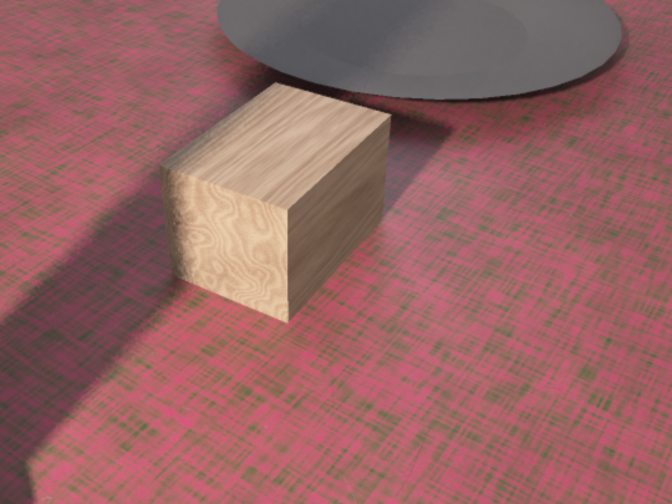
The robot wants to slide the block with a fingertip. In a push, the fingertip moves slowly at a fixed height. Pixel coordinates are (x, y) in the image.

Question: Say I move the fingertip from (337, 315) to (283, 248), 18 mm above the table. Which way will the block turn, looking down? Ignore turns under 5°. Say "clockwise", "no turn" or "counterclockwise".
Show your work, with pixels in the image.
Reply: In the image, it goes mostly up.
The center of mass is at (281, 194). Projected to the push's height, it's at (281, 212).
The push's line passes left of the center of mass.
Pushing up, left of the center of mass, turns it clockwise.
Answer: clockwise
